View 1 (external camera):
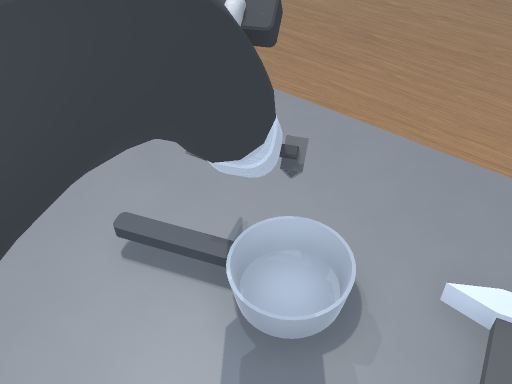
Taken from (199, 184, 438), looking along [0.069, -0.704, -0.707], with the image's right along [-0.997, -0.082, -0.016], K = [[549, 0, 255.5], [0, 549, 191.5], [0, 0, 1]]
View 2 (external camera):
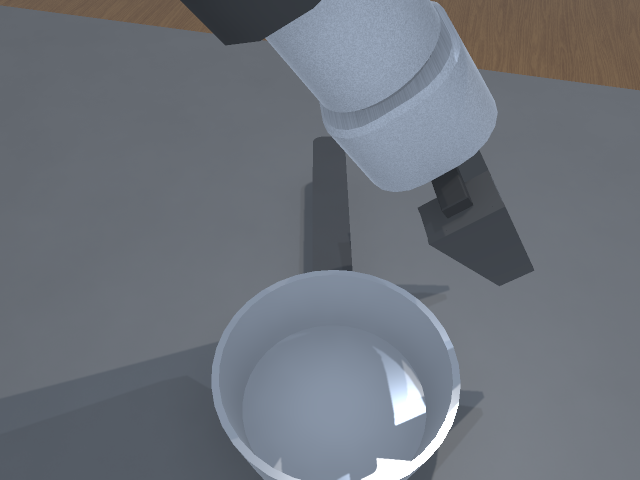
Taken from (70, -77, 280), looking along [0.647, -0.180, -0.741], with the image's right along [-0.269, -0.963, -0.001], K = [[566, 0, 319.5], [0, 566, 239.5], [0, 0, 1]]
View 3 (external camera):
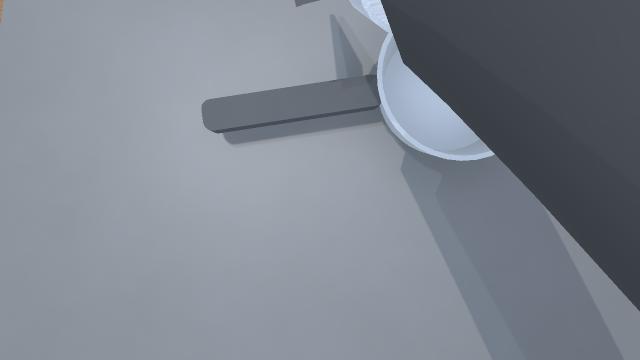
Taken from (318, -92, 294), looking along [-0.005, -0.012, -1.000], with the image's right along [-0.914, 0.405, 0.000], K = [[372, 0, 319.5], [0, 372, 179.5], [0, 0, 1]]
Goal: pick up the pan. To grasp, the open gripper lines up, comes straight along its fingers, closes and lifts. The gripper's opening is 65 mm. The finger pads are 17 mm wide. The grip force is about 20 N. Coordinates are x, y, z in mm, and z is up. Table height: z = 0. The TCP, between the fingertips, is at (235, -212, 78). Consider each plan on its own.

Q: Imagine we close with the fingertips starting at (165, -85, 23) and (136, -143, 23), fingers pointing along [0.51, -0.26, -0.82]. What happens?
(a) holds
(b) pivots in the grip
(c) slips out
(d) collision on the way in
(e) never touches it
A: d

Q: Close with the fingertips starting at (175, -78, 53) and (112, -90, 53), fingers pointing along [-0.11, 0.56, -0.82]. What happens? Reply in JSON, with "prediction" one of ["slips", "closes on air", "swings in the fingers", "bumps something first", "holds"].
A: {"prediction": "closes on air"}
